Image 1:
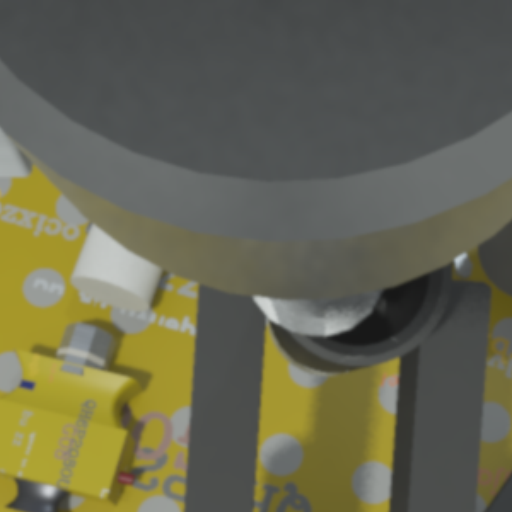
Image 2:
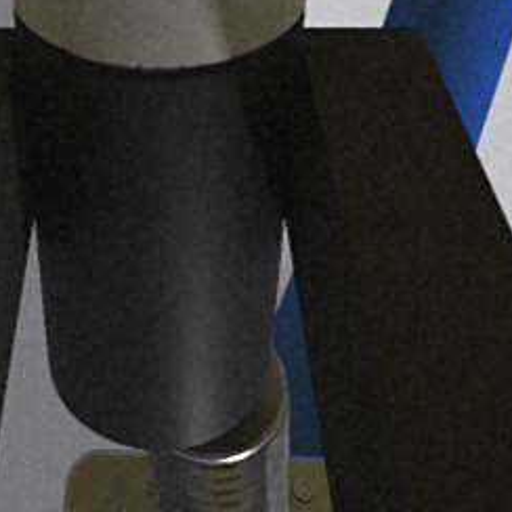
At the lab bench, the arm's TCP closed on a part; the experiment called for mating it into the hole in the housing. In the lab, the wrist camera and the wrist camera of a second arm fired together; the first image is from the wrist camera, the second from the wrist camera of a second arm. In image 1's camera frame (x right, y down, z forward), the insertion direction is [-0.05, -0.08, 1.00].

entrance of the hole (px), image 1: (360, 273)
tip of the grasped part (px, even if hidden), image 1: (317, 269)
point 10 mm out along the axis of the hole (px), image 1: (368, 263)
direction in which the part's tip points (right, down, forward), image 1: [0.03, 0.02, 1.00]
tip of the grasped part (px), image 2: (212, 382)
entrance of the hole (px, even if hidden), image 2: (159, 345)
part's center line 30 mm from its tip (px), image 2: (221, 495)
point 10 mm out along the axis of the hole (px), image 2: (159, 396)
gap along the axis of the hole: 6.0 mm
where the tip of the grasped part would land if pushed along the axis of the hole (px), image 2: (213, 351)
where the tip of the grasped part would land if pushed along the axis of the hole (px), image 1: (315, 275)

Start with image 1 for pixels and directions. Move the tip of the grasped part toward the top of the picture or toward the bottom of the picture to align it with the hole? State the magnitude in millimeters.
up, 0.4 mm

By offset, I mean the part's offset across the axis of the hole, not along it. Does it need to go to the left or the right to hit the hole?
right

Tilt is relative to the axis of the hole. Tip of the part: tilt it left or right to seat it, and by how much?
Left by 4°

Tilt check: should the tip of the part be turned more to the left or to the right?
left

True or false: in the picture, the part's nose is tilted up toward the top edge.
False

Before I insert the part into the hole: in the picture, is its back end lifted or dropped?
Lifted

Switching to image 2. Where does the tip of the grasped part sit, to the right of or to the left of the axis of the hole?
right

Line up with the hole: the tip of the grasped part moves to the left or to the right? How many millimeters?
left, 6.8 mm
